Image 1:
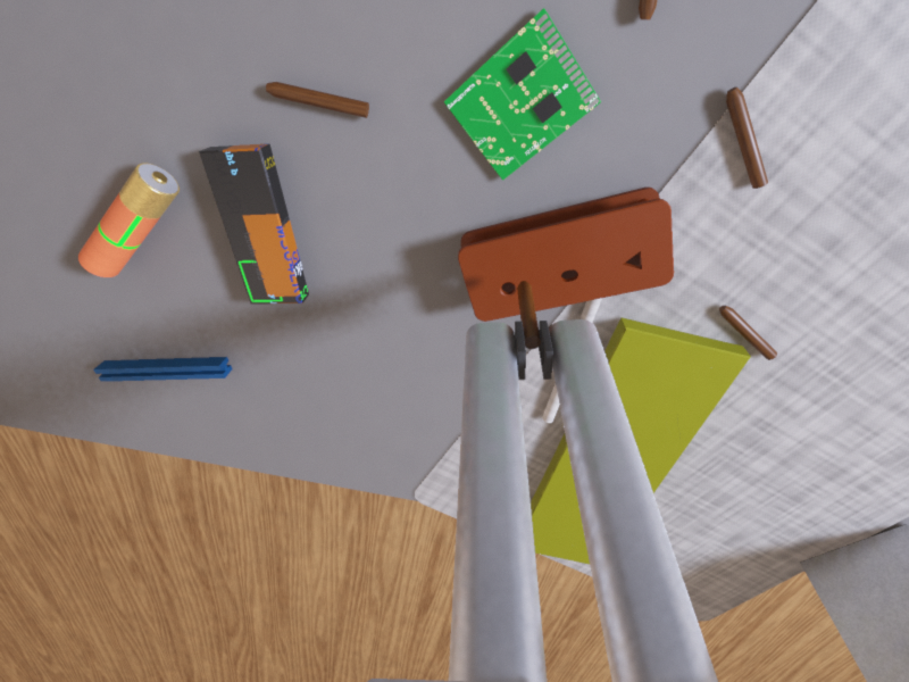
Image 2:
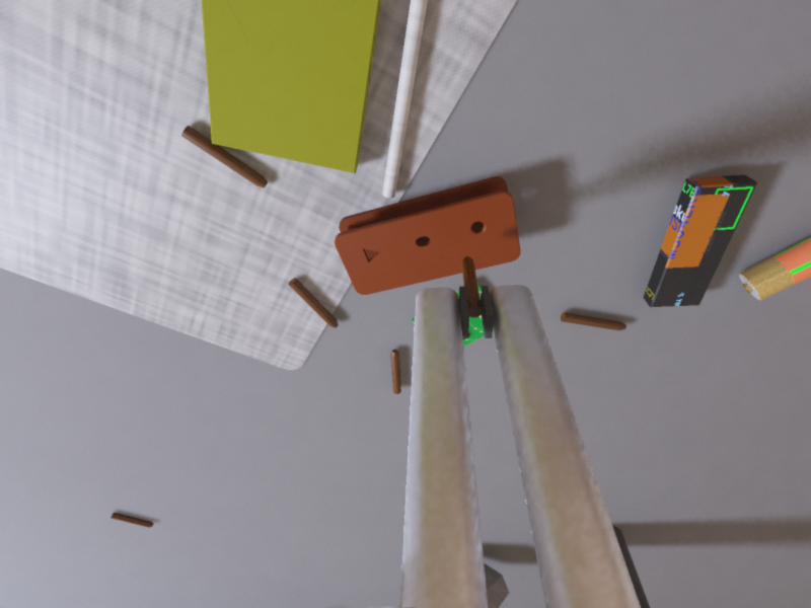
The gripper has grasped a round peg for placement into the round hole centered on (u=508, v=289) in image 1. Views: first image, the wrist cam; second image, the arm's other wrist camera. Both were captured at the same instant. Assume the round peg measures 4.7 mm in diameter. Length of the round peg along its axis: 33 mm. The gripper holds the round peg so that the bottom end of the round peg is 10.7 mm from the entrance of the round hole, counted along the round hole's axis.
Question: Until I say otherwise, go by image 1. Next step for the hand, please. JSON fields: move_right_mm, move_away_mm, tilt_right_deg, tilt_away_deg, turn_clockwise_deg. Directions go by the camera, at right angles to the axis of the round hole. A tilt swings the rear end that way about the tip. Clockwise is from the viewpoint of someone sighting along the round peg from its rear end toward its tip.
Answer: {"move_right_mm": -5.5, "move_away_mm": 6.8, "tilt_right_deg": -2, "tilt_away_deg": -3, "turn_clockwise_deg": 0}
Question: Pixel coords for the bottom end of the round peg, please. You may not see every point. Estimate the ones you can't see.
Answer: (523, 284)
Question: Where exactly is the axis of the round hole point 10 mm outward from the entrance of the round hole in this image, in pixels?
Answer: (508, 302)
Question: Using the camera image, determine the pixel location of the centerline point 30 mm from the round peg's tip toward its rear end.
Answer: (531, 336)
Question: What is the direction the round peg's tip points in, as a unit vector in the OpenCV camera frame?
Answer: [0.05, -0.59, 0.81]
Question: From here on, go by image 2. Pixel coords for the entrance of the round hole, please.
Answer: (478, 227)
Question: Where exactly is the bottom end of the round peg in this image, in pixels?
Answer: (467, 259)
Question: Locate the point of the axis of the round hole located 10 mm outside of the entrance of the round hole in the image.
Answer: (481, 241)
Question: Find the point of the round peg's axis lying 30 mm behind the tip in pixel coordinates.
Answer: (473, 306)
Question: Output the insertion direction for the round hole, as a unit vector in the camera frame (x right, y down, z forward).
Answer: [0.01, -0.62, 0.78]
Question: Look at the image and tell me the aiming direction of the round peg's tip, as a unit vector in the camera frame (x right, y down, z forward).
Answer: [0.05, -0.59, 0.81]
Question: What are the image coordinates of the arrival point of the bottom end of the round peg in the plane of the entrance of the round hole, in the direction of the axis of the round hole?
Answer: (464, 244)
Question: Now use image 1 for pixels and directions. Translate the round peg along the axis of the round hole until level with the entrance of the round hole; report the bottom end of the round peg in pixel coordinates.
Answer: (522, 270)
